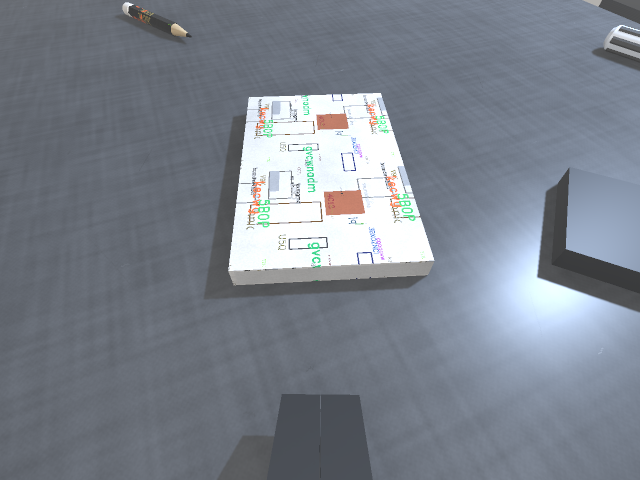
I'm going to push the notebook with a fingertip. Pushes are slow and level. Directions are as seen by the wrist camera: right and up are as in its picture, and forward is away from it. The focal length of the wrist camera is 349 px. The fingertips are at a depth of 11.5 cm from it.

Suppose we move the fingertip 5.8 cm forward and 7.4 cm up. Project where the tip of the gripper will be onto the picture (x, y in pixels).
(320, 208)

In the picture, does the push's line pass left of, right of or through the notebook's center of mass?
Through it

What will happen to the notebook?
It slides along with almost no turn.
